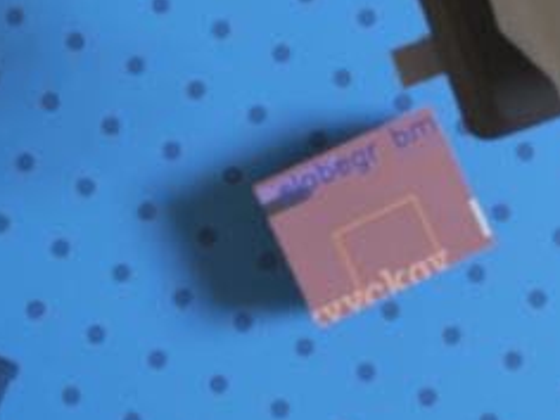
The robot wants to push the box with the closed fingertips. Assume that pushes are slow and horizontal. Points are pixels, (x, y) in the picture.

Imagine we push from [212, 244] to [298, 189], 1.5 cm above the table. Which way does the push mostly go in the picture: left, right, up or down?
right

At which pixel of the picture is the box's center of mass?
[374, 213]

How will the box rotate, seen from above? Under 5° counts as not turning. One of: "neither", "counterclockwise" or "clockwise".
clockwise
